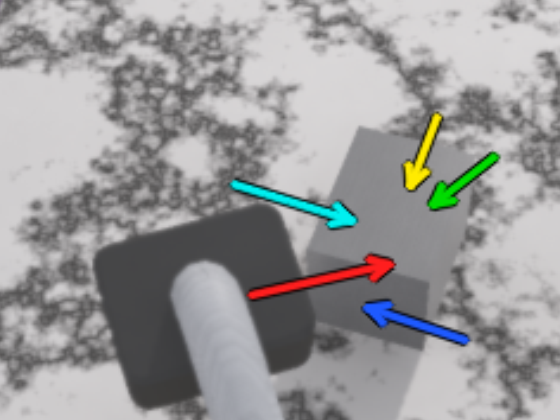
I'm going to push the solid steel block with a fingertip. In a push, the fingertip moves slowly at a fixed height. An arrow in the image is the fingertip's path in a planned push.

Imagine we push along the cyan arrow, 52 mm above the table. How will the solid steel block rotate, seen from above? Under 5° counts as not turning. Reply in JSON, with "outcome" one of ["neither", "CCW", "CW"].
{"outcome": "CCW"}
